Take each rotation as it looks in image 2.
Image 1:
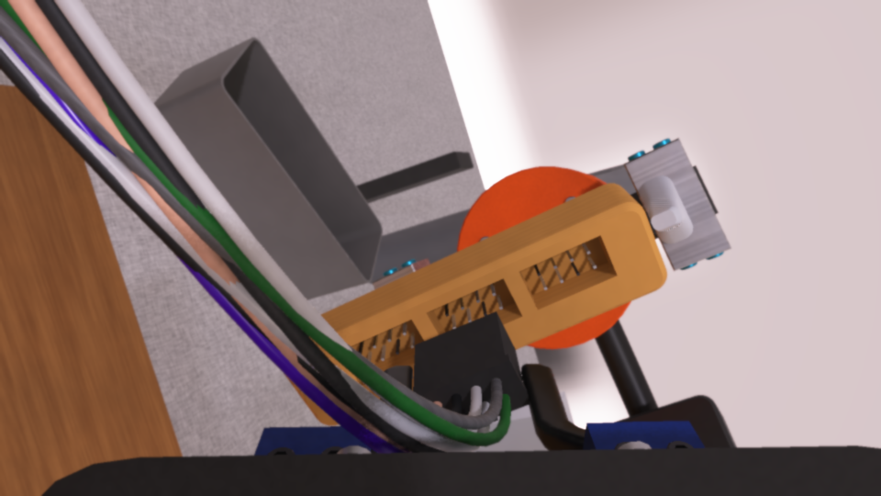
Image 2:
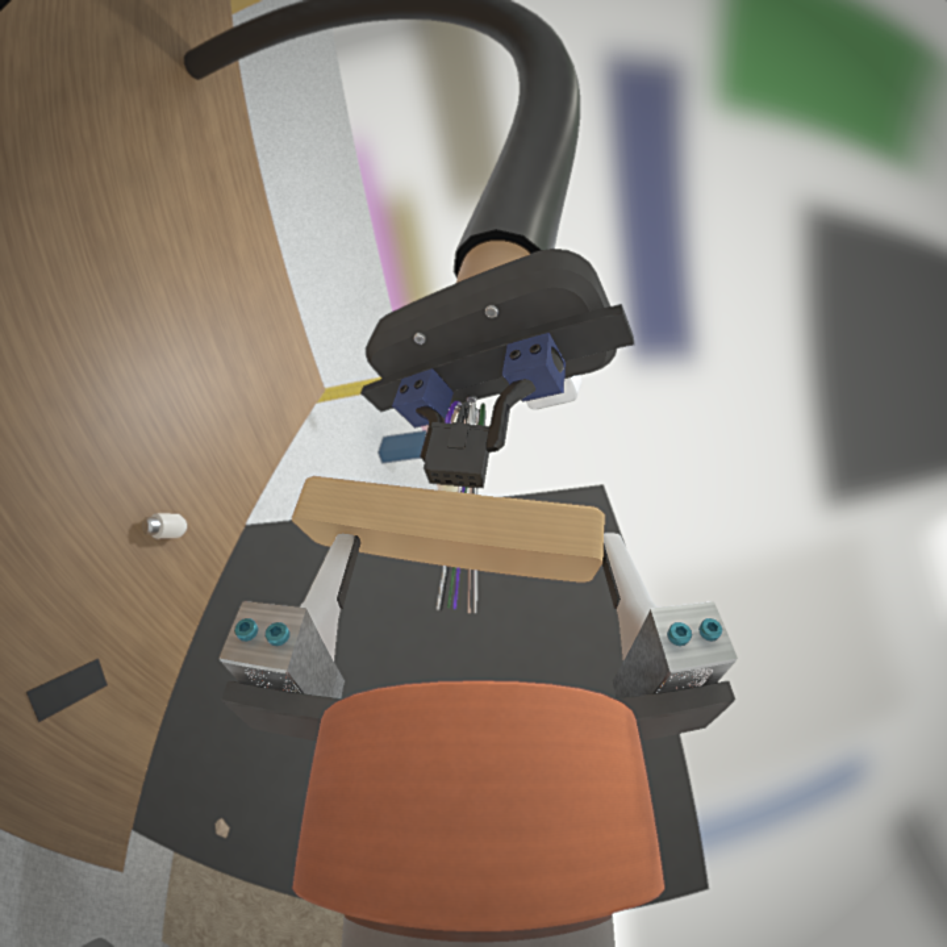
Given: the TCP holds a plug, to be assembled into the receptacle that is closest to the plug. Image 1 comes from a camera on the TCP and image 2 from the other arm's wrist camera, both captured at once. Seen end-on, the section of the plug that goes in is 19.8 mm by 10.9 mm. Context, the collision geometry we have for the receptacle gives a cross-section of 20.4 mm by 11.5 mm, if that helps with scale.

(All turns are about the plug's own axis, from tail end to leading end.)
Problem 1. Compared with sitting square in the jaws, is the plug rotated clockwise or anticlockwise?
clockwise
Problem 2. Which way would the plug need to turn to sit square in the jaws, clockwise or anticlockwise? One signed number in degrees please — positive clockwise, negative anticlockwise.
-25.4
